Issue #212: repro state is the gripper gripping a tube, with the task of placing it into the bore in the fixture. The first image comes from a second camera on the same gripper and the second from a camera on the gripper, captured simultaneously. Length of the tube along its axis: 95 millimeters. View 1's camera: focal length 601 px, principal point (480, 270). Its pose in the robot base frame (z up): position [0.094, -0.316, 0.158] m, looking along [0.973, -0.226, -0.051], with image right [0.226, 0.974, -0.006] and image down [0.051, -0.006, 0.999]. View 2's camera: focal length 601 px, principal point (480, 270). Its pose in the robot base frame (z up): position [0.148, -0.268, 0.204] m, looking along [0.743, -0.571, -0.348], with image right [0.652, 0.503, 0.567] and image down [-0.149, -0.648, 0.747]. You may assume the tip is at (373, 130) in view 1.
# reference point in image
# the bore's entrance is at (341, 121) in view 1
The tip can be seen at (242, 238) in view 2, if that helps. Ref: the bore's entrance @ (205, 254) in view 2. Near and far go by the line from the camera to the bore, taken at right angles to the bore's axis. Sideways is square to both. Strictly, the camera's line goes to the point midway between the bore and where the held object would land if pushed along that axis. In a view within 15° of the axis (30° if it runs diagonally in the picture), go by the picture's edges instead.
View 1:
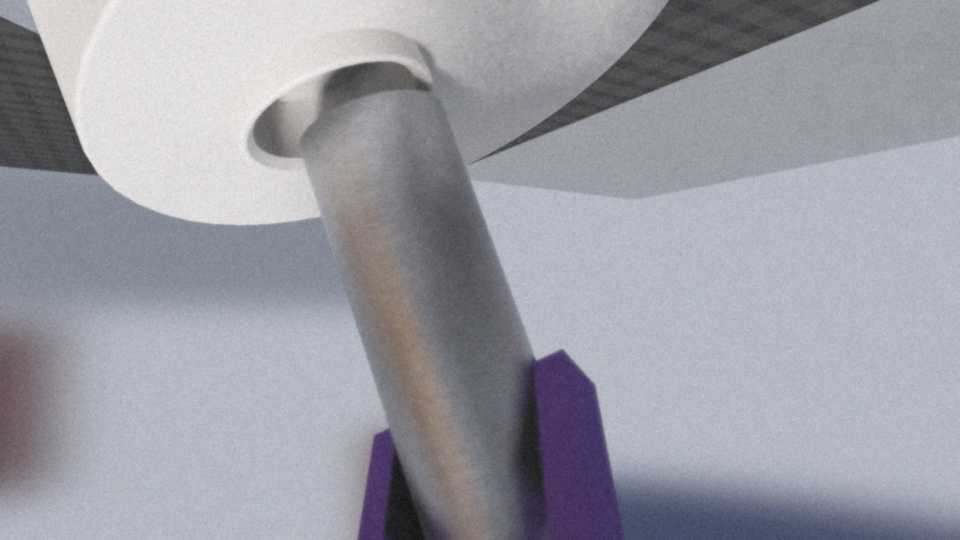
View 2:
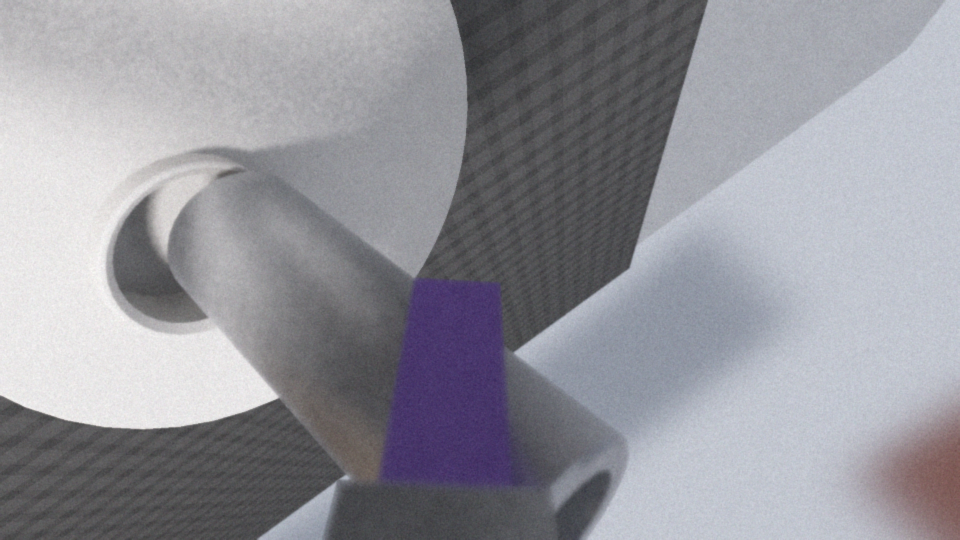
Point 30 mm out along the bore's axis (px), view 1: (399, 248)
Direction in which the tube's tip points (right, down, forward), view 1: [-0.33, -0.93, 0.15]
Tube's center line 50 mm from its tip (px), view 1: (447, 345)
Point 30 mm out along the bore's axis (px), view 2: (278, 311)
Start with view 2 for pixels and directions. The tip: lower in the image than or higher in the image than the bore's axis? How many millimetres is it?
Higher, 8 mm
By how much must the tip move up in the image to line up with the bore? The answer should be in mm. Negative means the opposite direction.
-8
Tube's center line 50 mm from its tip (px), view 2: (373, 360)
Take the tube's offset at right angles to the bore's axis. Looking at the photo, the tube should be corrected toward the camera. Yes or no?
Yes
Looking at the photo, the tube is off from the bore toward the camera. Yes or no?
No
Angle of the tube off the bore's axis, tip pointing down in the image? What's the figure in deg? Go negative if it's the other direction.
-5
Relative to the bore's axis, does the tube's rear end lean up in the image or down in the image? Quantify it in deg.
Down, 5 deg
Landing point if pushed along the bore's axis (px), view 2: (238, 236)
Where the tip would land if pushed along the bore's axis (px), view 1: (370, 123)
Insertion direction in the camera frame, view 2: [-0.73, -0.38, 0.56]
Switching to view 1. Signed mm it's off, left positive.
-5 mm
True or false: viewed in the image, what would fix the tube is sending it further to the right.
False
